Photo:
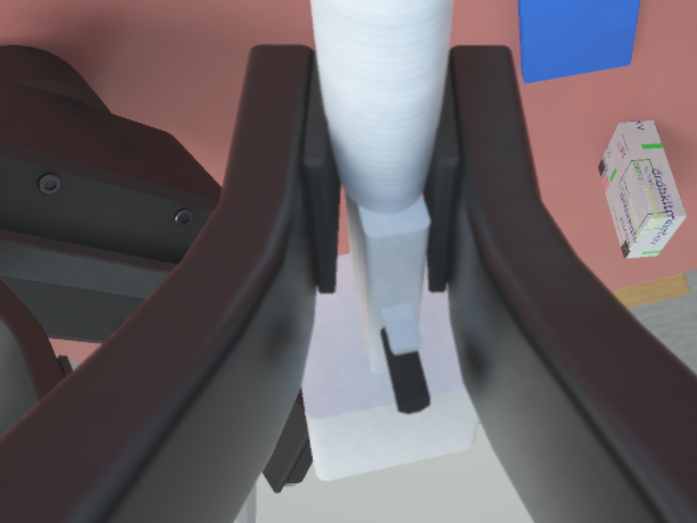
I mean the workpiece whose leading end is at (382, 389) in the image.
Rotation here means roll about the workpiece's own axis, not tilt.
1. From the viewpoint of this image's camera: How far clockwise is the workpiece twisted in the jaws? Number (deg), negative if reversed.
-11

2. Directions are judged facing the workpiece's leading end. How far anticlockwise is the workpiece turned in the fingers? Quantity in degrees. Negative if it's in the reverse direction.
-11

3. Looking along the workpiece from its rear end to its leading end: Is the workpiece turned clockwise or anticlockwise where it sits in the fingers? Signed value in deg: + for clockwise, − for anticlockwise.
-11

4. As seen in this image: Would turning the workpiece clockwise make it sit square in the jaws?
Yes
